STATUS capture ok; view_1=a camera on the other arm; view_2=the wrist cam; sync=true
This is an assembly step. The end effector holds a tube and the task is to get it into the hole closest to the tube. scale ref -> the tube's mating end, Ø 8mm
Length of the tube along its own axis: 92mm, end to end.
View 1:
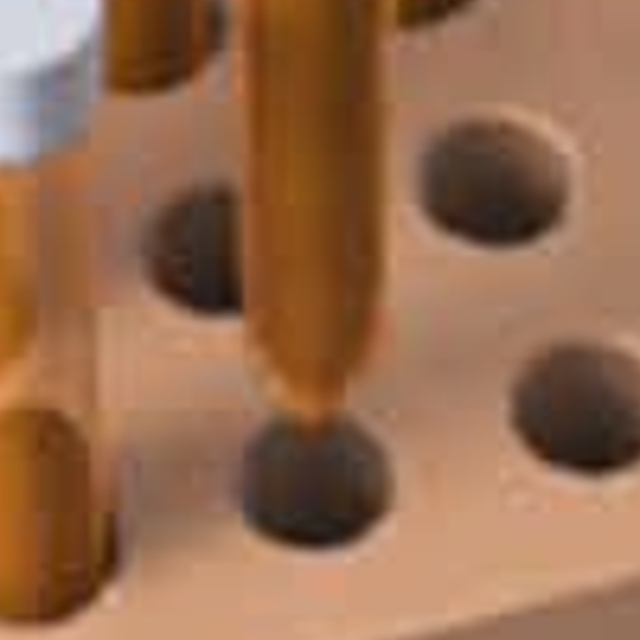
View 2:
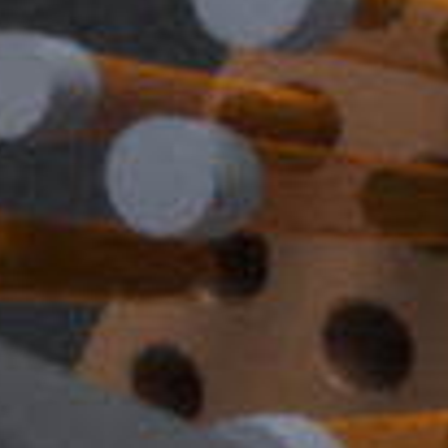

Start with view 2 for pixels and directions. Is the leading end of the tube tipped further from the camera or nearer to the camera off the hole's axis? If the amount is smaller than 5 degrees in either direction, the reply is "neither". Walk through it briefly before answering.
If it were straight, the tube would be seen about 30° from end-on
It's seen about 29° from end-on
Its back end leans 30 - 29 = 1° nearer to the camera, so its leading end points further from the camera
Answer: neither
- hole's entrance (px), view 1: (315, 476)
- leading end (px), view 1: (315, 408)
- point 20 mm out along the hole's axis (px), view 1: (321, 275)
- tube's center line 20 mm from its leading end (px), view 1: (314, 199)
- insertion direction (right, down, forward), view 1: [-0.07, 0.49, 0.87]
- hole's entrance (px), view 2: (227, 261)
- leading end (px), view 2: (209, 267)
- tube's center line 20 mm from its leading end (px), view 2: (106, 261)
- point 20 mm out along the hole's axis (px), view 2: (126, 256)
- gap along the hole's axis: 5.3 mm
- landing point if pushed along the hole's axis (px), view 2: (234, 268)
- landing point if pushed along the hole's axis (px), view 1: (313, 459)

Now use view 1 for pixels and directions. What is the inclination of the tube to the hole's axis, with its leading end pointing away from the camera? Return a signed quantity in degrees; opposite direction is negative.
0
